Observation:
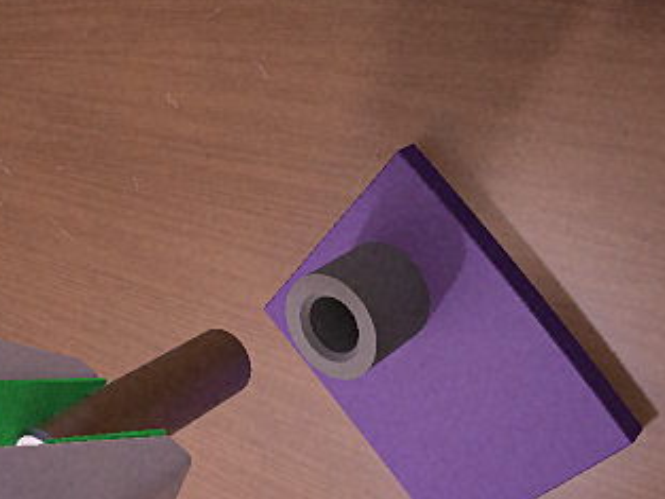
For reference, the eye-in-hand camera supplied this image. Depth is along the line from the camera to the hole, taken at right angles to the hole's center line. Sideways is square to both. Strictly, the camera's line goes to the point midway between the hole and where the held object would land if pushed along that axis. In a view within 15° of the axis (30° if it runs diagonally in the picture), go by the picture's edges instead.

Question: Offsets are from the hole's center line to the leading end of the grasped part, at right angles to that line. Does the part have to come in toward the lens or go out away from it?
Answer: out
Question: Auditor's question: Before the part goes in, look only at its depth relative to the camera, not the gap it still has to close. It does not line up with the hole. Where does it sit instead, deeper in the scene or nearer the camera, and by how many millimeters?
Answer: Nearer the camera, 2.4 mm
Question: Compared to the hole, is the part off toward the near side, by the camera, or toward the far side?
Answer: Toward the near side, 2.4 mm.
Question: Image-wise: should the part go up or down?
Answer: Down
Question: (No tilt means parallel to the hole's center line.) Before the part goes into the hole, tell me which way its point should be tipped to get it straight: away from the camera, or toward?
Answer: Toward
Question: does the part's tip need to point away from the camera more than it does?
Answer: no
